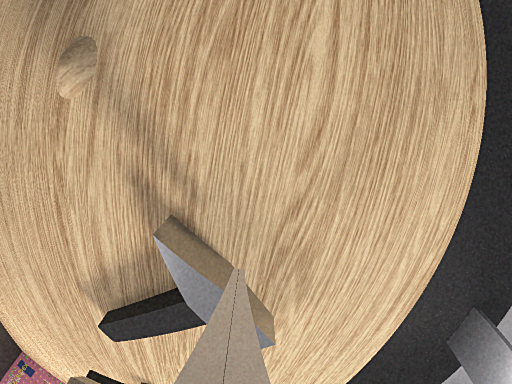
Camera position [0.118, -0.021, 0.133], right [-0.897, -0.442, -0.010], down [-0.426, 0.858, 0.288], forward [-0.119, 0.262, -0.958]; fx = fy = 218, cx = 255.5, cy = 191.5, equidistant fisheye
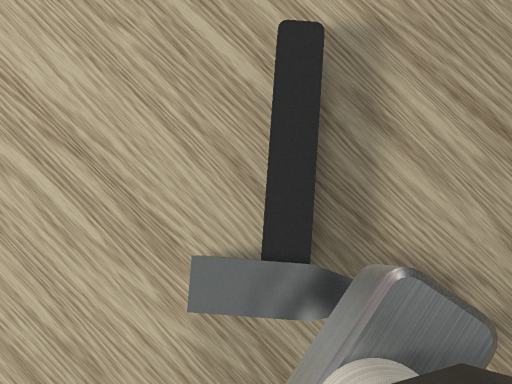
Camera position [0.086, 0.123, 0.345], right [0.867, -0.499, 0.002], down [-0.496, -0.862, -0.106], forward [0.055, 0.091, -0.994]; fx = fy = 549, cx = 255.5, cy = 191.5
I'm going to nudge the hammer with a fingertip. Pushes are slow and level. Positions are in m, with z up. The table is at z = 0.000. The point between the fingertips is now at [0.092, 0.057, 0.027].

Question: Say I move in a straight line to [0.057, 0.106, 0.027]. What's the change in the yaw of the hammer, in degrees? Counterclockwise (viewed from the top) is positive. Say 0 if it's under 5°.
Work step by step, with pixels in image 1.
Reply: The push goes from [239, 271] to [254, 330].
In image 1, it goes mostly down.
The center of mass is at [218, 303]. Projected to the push's height, it's at [216, 314].
The push's line passes right of the center of mass.
Pushing down, right of the center of mass, turns it clockwise.
Answer: -10
